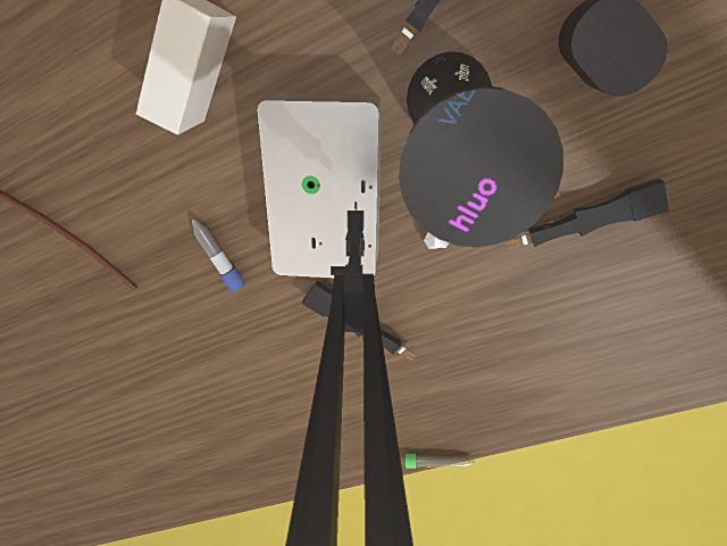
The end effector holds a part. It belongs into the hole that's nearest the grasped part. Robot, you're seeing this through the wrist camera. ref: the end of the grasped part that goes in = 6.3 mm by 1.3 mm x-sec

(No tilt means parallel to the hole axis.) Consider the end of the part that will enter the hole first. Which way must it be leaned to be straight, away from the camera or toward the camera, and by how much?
Away from the camera, 3°

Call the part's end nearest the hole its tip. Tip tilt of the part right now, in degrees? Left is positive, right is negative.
+7°

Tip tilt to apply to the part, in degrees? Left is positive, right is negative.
-7°

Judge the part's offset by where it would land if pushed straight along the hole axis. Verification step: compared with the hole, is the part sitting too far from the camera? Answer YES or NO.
YES
